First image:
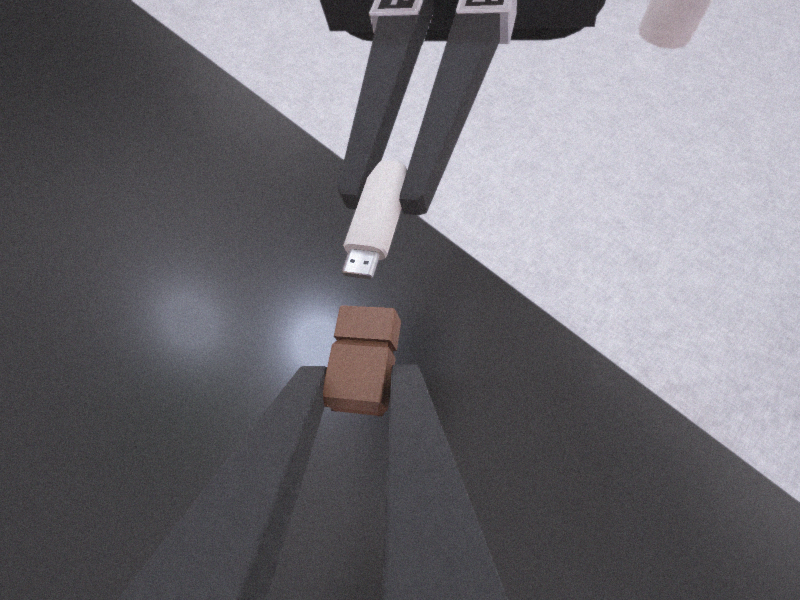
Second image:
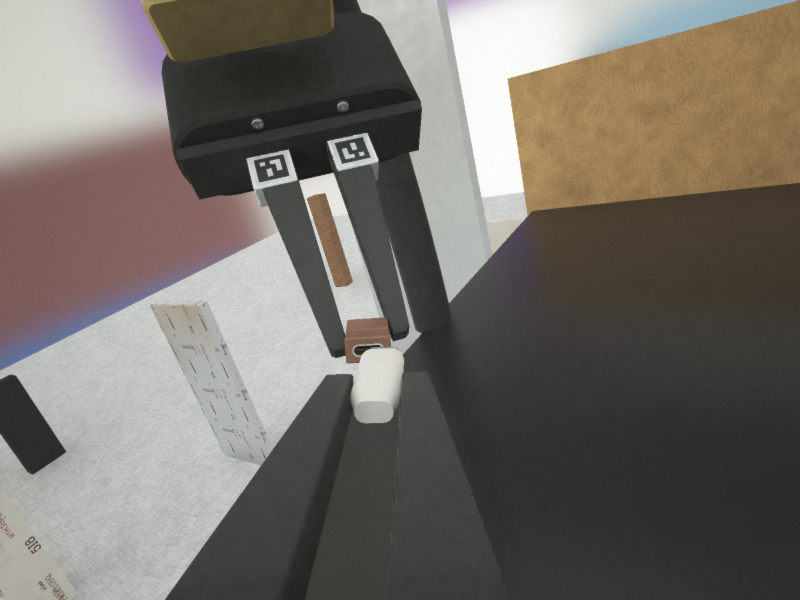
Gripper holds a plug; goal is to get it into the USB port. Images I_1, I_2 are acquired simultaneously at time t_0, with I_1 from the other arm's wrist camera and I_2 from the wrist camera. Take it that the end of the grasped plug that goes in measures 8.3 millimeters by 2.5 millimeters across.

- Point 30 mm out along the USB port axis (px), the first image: [389, 210]
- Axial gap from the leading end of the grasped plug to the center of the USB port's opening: 9 mm

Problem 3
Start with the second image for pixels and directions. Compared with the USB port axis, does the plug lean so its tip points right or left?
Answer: Right

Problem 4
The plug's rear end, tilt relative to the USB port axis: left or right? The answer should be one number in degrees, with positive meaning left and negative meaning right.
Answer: +5.8
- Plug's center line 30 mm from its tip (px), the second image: [375, 400]
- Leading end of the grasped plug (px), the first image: [356, 275]
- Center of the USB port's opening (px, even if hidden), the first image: [371, 312]
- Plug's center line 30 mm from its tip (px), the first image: [387, 181]
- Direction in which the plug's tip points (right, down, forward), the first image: [-0.25, 0.88, -0.41]

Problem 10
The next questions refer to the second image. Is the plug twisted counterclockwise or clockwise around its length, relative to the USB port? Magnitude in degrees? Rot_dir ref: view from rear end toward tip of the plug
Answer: 0.0 degrees

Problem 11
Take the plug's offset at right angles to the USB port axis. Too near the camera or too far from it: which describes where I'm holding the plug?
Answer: Too near the camera.

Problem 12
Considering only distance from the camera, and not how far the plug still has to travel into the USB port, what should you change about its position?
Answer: Move it farther from the camera

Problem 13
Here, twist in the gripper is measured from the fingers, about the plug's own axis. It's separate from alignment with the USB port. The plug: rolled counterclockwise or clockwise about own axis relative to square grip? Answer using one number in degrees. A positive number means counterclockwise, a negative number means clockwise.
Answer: 0.0
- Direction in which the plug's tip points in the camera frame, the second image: [0.03, -0.26, 0.96]
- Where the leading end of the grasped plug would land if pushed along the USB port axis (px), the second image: [383, 341]

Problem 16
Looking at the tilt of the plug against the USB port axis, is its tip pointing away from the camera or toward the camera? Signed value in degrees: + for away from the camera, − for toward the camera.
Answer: -2.5

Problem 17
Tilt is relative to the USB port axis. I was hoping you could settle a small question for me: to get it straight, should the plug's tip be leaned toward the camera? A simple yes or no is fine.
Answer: No
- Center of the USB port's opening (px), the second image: [368, 350]
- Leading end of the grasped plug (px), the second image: [384, 350]
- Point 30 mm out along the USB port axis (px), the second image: [368, 390]
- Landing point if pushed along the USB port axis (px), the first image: [350, 307]

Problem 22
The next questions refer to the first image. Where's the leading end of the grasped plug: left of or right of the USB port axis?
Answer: Left
